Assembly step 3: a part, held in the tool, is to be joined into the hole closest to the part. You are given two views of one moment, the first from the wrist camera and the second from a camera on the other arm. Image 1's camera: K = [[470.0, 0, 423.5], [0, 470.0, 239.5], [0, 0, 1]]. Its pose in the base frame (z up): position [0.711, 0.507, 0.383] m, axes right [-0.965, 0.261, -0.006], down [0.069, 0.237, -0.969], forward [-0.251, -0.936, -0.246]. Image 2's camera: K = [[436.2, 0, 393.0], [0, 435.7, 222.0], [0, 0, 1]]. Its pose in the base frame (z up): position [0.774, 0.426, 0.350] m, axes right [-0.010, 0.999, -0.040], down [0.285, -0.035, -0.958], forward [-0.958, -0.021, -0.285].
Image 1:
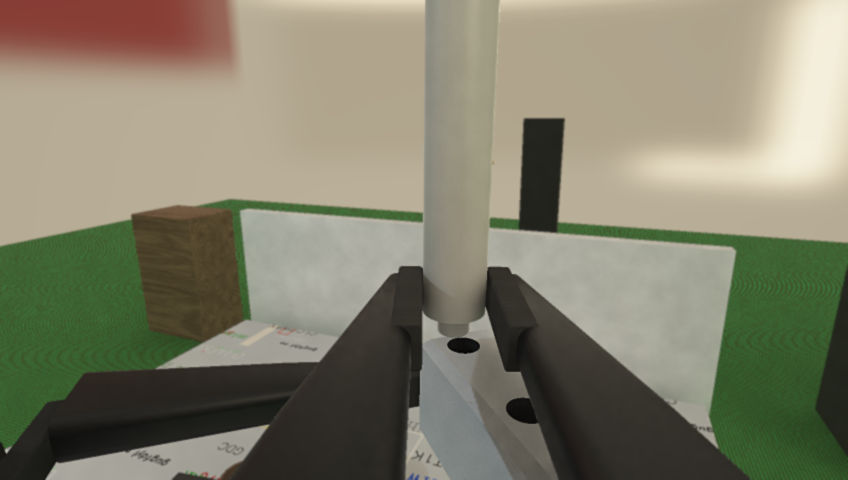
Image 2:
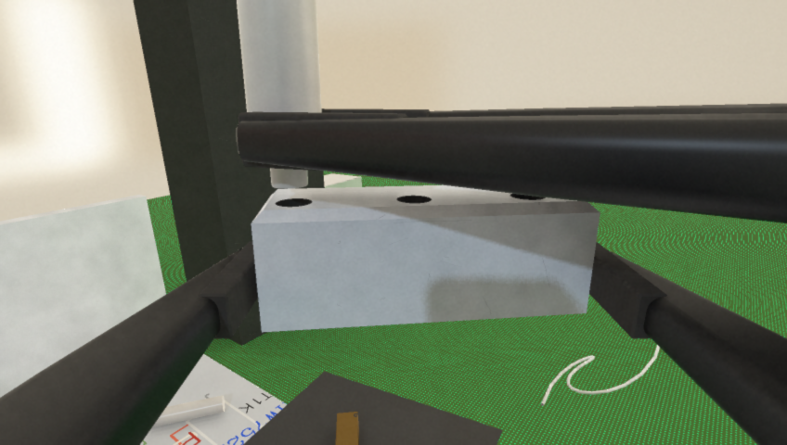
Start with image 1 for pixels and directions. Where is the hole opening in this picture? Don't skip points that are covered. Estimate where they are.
(463, 345)

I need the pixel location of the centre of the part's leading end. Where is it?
(453, 330)

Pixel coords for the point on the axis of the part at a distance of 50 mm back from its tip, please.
(458, 133)

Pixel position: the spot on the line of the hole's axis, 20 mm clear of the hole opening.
(466, 274)

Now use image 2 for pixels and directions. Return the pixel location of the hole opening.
(293, 202)

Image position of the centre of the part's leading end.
(290, 185)

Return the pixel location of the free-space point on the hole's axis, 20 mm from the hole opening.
(288, 117)

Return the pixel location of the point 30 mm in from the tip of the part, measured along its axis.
(280, 46)

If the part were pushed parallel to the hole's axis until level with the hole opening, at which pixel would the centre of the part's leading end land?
(291, 205)

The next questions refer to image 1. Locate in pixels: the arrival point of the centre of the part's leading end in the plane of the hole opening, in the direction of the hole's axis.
(452, 346)

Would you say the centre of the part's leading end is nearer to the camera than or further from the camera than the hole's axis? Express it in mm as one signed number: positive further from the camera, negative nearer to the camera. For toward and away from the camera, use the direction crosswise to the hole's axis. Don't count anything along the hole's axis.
-1

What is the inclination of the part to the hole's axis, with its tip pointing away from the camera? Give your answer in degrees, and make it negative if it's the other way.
0

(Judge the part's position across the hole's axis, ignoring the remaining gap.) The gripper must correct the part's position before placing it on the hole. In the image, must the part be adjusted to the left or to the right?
To the right

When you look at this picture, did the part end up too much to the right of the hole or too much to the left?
left
